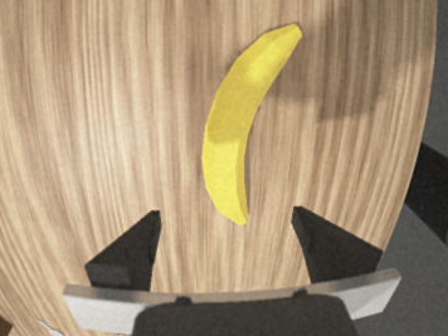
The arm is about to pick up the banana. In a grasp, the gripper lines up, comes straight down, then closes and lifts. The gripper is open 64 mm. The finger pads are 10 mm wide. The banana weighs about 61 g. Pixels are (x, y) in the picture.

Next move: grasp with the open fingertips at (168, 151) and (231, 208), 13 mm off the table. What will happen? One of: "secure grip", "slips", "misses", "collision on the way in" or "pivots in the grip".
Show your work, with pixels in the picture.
Way in: a finger hits the banana at (237, 210).
Answer: collision on the way in
